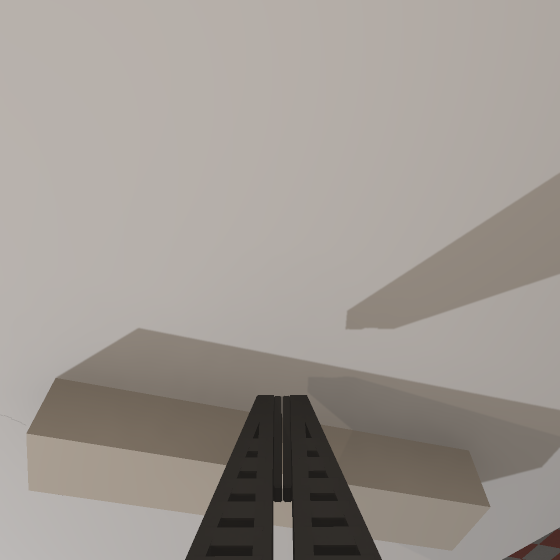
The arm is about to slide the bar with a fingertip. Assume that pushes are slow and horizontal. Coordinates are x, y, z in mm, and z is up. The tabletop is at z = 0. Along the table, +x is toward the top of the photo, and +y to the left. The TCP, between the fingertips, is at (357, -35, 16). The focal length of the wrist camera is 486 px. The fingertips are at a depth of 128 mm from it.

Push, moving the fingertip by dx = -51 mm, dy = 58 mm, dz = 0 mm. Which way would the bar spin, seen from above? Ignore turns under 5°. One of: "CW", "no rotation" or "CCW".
CCW

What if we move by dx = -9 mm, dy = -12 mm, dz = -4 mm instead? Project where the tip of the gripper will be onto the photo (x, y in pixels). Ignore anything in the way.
(323, 414)

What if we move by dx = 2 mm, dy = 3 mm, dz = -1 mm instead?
(271, 393)

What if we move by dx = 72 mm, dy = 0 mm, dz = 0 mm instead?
(282, 129)

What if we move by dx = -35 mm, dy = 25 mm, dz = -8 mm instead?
(203, 460)
